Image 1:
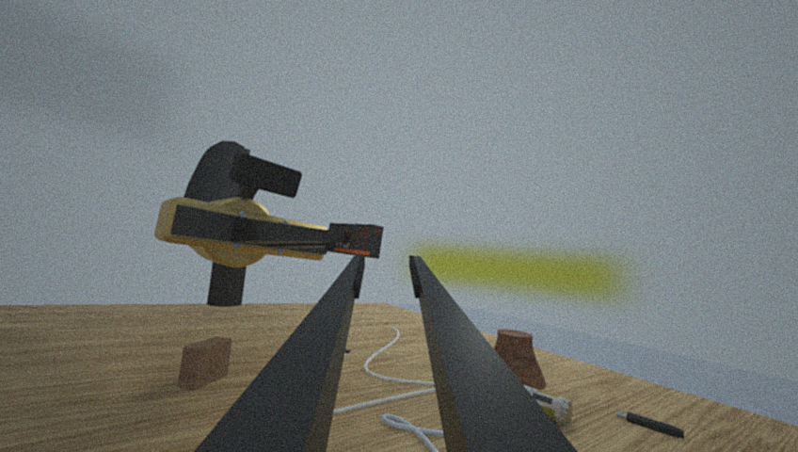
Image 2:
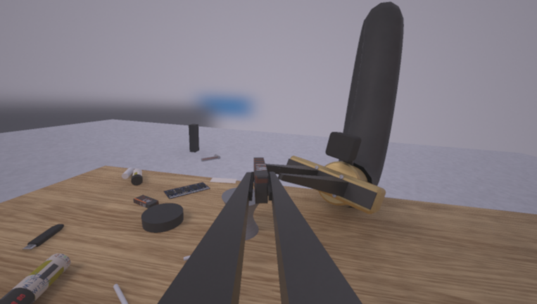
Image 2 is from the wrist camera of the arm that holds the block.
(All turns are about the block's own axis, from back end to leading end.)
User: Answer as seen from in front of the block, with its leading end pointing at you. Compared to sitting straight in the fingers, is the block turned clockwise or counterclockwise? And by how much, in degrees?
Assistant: 0°
